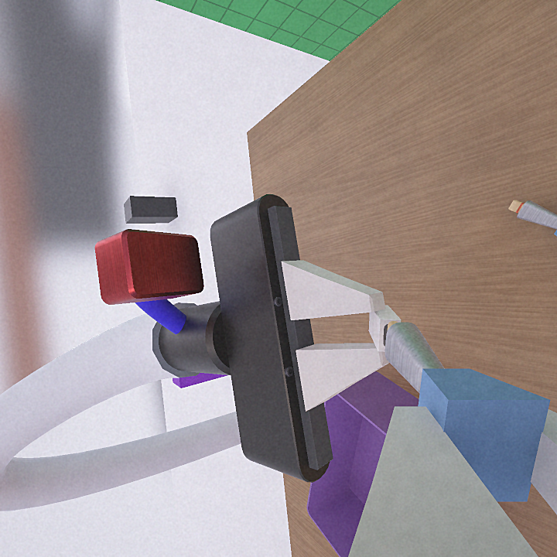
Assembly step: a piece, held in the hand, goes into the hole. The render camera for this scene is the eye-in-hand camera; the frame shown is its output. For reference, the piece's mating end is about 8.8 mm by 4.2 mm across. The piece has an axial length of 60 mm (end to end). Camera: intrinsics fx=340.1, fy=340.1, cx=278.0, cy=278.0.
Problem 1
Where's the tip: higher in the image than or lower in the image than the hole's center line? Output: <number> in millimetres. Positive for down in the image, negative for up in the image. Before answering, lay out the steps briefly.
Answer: Tip at (392, 331), hole at (389, 335)
Gap along the axis ≈ 0.8 mm
Pushed straight in, it lands at (392, 331)
Its miss has a component of 4.8 px up in the image
Scale that way ≈ 2.62 px/mm
Offset = 4.8 / 2.62 = 1.8 mm
So: -1.8

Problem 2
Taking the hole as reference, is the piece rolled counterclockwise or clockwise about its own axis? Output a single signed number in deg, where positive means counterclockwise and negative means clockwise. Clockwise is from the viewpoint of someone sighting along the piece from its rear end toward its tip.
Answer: 0

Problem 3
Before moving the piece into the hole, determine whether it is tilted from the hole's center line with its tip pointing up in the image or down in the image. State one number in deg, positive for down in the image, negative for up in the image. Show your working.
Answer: Tip at (392, 331)
50 mm back along its center line: (463, 420)
If it were straight, that would be at (434, 391)
The difference has a component of 28.8 px down in the image
At about 4.21 px/mm, that's 28.8 / 4.21 = 6.8 mm
Its rear end leans asin(6.8 / 50) = 8° that way, so its tip points up in the image
So: -8

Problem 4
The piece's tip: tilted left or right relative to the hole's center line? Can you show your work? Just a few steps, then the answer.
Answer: Tip at (392, 331)
50 mm back along its center line: (463, 420)
If it were straight, that would be at (434, 391)
The difference has a component of 32.1 px right
At about 4.7 px/mm, that's 32.1 / 4.7 = 6.8 mm
Its rear end leans asin(6.8 / 50) = 8° that way, so its tip points left
So: left

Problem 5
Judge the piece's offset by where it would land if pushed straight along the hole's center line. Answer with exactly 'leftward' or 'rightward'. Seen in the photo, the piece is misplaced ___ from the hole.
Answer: rightward

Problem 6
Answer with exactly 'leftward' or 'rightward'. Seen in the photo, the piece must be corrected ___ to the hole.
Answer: leftward

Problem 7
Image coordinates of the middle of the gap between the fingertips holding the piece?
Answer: (463, 425)

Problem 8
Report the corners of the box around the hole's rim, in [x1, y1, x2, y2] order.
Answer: [383, 323, 396, 347]

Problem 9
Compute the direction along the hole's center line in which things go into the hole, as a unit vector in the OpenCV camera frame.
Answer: [0.14, -0.12, 0.98]

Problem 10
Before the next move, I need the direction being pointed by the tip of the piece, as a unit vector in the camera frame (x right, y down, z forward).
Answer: [0.00, -0.25, 0.97]
